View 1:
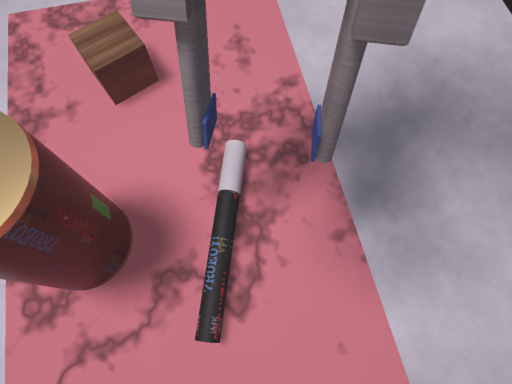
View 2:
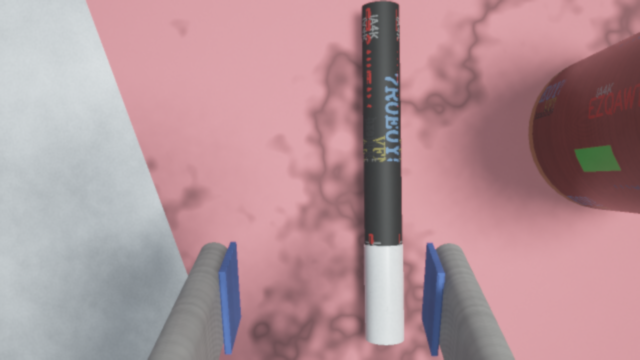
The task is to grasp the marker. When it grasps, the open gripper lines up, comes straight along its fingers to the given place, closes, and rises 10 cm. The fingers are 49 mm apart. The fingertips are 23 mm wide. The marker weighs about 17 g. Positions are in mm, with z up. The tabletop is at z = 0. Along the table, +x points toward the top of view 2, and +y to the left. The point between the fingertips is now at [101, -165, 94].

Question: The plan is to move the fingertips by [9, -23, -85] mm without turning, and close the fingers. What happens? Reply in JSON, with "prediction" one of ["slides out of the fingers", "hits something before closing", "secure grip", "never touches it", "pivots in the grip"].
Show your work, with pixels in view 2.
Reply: Open fingertips: [328, 222] and [445, 222]
Their height above the table: 9 mm
Way in: clear.
The fingers overlap it by 11 mm from their tips.
Width at the pads: 15 mm
Once gripped, the pads press on it head-on.
Weight: about 17 g
Center of mass: [382, 173]
The pads can hold that.
Answer: {"prediction": "secure grip"}

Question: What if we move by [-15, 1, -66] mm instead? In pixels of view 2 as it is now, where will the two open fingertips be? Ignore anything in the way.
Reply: [265, 287] and [392, 288]

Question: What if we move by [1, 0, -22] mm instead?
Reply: [251, 264] and [411, 265]
